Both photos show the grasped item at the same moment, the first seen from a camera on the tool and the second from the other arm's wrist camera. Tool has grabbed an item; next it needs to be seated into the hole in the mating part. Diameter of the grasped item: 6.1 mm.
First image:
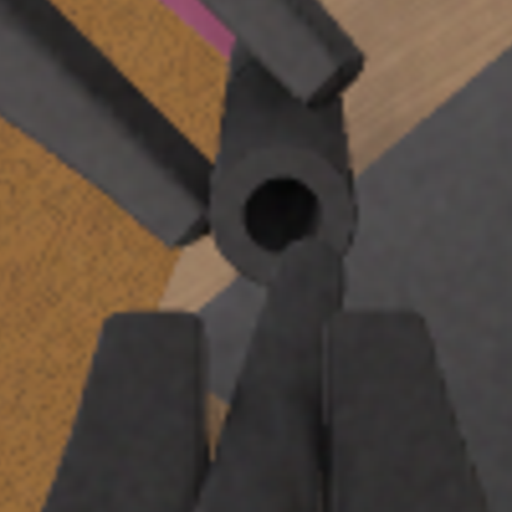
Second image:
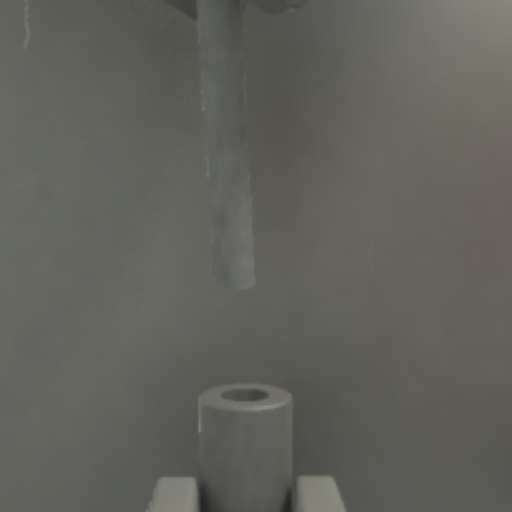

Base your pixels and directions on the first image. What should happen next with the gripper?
Swing the item's tail end 3.6° to the right and 7.1° further from the camera, pivoting on its tip. Shift the item 0.0022 m to the left. Then push it straight in.
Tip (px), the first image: x=310, y=275
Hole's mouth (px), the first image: x=282, y=215
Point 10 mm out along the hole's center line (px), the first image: x=282, y=251
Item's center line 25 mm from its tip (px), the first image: x=291, y=355
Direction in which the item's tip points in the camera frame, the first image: [0.08, 0.06, 1.00]
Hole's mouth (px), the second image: x=245, y=394
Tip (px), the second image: x=234, y=284
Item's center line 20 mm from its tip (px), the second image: x=226, y=149
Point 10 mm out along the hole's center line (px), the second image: x=245, y=328
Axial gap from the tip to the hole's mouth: 0.0163 m
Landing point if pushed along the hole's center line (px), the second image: x=235, y=392
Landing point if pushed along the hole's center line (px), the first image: x=307, y=215

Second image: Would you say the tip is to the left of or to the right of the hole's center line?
Left

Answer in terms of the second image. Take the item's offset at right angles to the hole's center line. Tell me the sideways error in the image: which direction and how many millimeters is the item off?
Left, 1.5 mm
